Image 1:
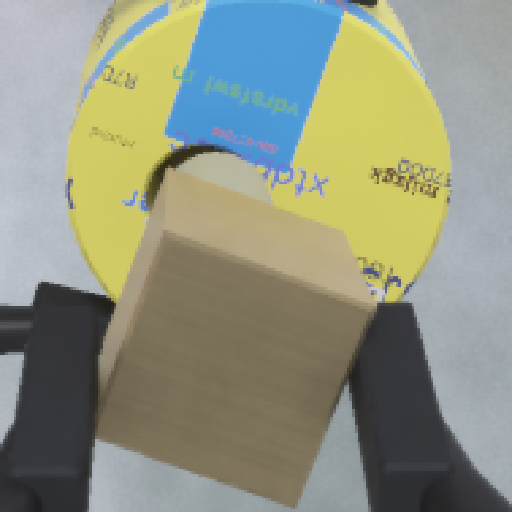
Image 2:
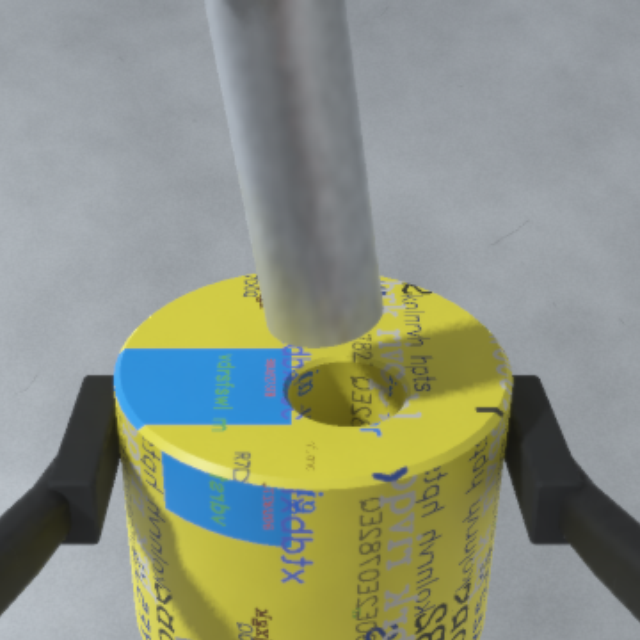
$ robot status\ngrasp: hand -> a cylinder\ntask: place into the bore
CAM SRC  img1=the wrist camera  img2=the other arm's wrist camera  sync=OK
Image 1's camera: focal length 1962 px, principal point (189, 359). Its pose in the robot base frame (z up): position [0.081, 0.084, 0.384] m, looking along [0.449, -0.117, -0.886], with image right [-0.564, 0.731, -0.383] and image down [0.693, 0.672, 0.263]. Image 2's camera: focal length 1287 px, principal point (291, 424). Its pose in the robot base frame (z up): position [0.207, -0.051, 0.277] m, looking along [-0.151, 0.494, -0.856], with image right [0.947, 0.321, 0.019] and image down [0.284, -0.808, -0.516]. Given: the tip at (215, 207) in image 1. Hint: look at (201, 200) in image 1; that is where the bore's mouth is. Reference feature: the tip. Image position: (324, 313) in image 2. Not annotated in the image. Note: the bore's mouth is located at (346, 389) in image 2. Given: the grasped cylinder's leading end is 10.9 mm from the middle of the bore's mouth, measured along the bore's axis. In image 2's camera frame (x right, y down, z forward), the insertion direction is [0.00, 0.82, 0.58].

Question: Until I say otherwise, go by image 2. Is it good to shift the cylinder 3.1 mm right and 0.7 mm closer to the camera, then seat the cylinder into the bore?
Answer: Not yet. Tilt the cylinder's rear end 8° right and 3° farther from the camera, pivoting on its tip. Then make that move, and push it straight in.
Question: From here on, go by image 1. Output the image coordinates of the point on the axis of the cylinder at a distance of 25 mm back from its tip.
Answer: (219, 242)
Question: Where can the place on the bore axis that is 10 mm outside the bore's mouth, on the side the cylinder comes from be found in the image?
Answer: (202, 224)
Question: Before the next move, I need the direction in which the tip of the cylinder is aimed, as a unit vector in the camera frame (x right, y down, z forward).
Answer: [0.00, -0.24, 0.97]
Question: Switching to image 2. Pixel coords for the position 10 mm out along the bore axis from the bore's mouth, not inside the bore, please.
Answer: (348, 323)
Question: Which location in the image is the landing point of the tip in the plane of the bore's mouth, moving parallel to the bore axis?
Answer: (323, 385)
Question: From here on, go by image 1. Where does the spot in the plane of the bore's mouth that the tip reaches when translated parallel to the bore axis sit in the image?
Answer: (214, 182)
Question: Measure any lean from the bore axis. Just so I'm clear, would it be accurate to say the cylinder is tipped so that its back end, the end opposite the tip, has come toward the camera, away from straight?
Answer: Yes
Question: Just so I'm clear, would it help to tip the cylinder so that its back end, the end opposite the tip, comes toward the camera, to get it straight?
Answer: No
